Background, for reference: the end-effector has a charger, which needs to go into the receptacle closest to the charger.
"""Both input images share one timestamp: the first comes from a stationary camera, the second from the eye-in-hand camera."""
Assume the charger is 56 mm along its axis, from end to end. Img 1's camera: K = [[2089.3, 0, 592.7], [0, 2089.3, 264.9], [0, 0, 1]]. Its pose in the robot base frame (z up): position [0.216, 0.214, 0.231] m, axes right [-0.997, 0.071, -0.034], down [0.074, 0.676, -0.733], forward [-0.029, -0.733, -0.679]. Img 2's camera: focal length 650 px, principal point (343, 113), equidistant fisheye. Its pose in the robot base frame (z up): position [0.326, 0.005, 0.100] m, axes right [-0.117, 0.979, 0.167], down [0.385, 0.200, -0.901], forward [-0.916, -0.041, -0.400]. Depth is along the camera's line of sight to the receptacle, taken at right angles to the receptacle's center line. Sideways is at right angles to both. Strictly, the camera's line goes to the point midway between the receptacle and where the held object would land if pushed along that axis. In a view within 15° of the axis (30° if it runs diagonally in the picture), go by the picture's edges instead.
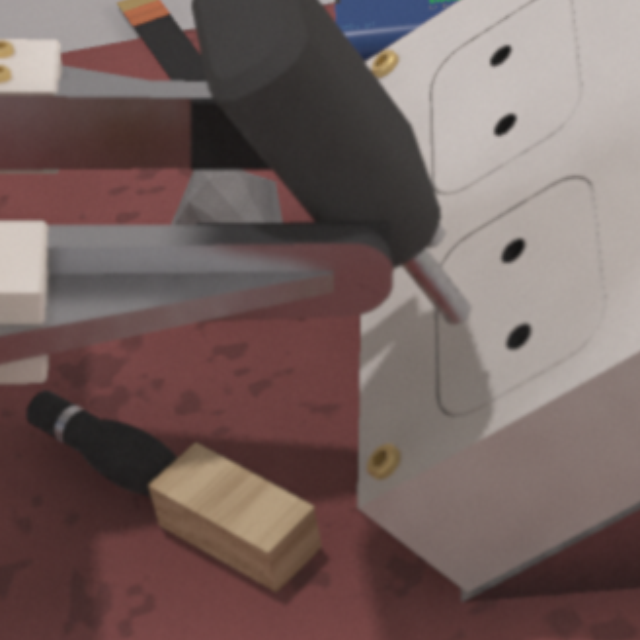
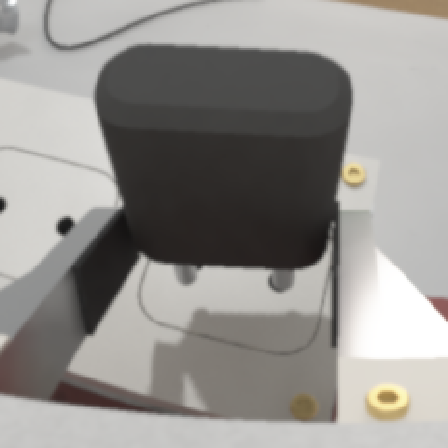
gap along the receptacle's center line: 11 mm
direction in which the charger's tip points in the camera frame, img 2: [-0.10, 0.66, 0.75]
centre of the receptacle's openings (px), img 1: (515, 292)
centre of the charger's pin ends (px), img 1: (447, 276)
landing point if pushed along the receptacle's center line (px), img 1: (490, 316)
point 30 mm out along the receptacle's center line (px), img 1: (389, 175)
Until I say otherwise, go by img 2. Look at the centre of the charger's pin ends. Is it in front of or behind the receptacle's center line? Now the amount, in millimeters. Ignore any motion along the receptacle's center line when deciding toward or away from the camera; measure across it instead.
5 mm in front
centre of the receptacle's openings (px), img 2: (236, 271)
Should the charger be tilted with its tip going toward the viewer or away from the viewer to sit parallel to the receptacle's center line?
away
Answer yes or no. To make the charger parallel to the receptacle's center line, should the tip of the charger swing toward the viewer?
no
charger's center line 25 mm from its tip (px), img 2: (229, 210)
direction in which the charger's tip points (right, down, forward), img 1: [0.45, 0.63, 0.63]
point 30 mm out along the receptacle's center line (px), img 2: (223, 216)
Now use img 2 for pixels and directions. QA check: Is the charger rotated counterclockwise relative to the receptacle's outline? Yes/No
Yes
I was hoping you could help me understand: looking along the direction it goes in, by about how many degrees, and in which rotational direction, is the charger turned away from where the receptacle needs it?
12° counterclockwise
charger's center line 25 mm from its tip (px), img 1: (360, 165)
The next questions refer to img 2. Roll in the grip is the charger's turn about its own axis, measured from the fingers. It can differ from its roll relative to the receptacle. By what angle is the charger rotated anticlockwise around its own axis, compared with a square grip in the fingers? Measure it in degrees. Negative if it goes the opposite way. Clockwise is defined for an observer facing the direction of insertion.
2
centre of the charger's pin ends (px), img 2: (234, 279)
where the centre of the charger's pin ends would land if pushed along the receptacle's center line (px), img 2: (238, 294)
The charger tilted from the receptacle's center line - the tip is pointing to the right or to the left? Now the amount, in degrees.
4° left
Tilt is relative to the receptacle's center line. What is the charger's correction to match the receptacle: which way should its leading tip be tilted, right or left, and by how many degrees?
Right, 4 degrees
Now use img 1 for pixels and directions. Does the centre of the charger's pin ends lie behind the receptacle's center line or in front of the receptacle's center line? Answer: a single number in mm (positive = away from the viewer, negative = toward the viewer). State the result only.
1
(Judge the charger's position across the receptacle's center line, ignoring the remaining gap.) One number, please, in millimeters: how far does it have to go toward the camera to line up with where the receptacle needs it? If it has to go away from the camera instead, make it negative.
+1 mm
